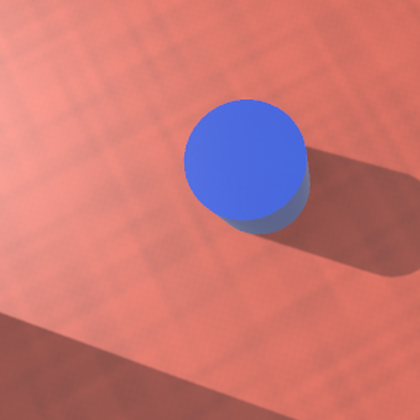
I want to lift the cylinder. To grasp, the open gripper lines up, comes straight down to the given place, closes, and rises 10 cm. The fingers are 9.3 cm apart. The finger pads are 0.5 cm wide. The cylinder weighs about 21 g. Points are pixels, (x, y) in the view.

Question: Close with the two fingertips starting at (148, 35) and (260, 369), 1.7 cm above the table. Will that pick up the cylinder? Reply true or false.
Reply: false
